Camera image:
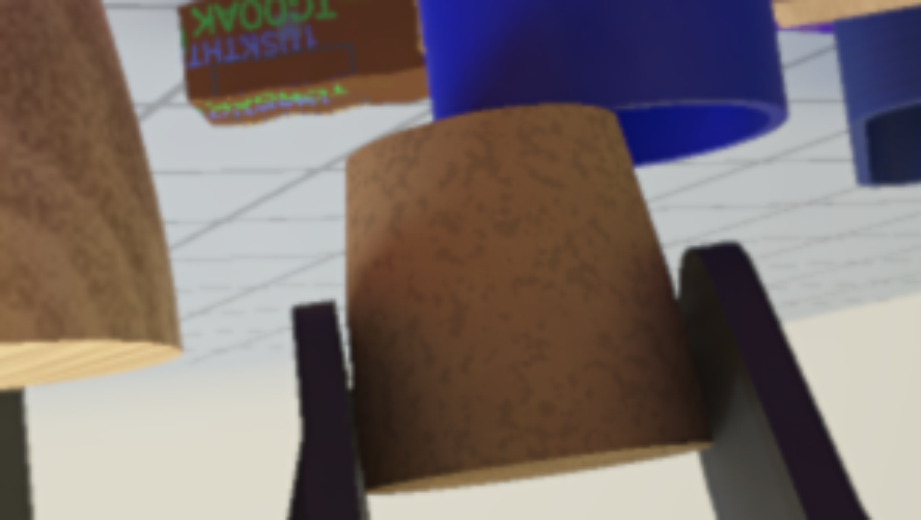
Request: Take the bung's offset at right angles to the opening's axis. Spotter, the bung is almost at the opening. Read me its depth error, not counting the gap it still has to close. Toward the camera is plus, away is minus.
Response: +12 mm
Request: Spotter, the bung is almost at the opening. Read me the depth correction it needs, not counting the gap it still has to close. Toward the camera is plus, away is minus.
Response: -12 mm
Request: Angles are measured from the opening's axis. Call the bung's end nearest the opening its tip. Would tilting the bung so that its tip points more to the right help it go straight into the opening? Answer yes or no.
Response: yes
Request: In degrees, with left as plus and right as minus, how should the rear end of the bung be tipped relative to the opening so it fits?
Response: +3°
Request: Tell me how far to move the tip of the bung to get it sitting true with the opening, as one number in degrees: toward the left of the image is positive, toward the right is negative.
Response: -3°
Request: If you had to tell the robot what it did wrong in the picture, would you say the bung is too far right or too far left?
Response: I'd say it's too far left.
